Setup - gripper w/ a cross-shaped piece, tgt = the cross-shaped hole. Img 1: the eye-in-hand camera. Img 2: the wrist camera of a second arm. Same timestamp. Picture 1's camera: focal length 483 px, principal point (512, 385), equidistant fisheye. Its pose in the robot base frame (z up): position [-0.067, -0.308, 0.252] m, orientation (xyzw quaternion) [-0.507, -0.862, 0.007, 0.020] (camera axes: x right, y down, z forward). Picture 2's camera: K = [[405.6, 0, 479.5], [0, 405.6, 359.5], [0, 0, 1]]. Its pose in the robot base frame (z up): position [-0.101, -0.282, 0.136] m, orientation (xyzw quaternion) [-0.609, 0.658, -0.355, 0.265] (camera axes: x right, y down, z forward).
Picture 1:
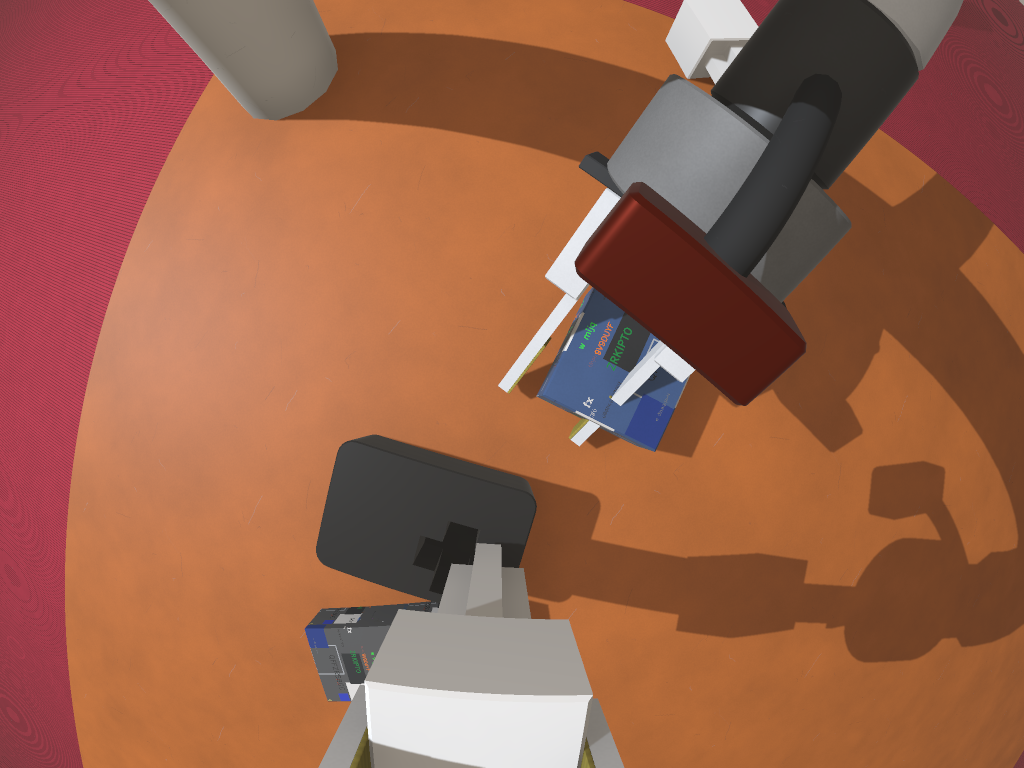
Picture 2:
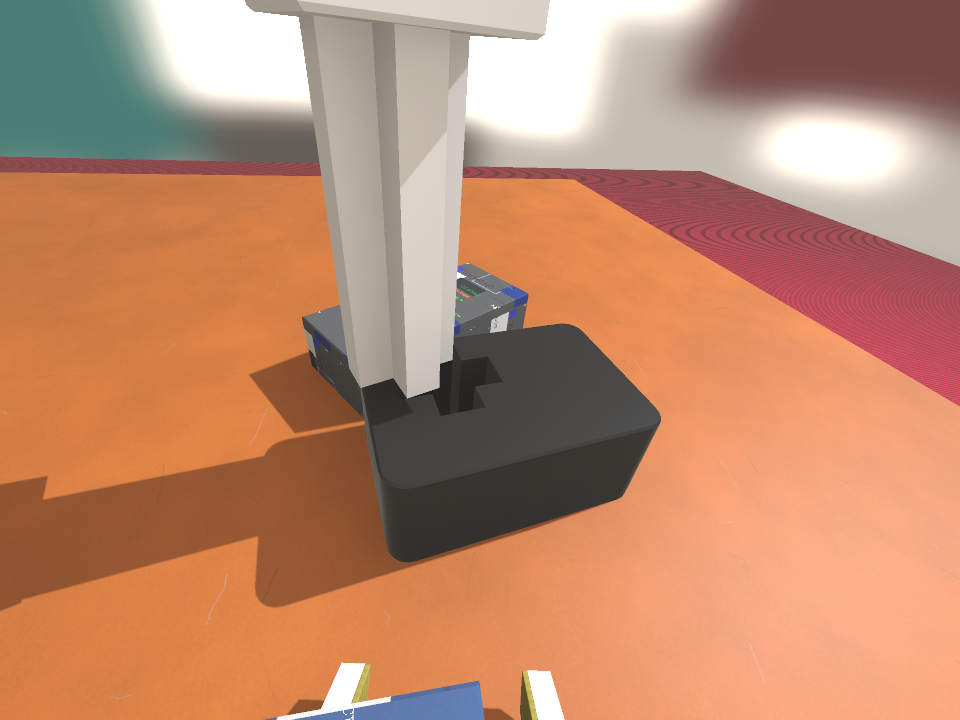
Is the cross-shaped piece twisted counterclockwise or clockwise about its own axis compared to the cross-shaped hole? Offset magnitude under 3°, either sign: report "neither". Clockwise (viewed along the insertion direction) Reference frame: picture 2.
Counterclockwise

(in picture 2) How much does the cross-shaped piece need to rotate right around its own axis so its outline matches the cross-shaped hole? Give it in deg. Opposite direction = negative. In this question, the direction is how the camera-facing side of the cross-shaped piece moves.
-12

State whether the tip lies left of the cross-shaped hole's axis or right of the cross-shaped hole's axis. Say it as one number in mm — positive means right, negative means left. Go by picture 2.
-14.9

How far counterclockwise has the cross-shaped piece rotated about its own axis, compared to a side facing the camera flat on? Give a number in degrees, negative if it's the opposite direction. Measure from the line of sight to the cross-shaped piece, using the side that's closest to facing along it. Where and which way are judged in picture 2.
22

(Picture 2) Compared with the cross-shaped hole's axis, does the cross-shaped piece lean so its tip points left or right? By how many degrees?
0°

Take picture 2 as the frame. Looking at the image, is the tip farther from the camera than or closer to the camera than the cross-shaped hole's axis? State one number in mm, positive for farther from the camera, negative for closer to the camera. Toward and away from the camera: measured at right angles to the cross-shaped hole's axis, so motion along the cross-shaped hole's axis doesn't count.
-3.5

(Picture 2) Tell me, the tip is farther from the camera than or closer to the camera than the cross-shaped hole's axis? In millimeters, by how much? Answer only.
3.5 mm closer
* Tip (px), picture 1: (486, 577)
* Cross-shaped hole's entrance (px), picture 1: (454, 561)
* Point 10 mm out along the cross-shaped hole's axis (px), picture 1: (452, 568)
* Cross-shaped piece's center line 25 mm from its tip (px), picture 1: (485, 600)
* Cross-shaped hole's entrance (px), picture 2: (447, 376)
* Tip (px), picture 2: (402, 363)
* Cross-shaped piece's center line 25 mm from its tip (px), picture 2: (399, 294)
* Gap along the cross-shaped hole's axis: 8.1 mm
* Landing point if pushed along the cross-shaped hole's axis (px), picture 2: (403, 383)
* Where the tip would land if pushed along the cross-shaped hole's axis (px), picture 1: (487, 570)

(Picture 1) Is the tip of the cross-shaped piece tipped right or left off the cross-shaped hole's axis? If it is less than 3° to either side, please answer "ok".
ok

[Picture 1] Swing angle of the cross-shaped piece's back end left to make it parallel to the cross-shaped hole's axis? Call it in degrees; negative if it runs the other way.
0
